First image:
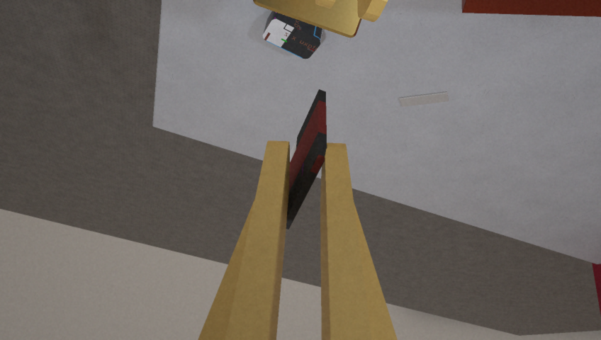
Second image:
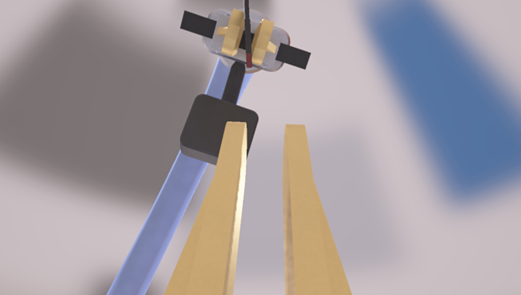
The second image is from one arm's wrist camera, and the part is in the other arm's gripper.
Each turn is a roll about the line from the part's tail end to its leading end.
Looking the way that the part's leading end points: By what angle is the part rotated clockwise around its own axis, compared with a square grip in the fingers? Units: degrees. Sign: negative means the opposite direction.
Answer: 19.9
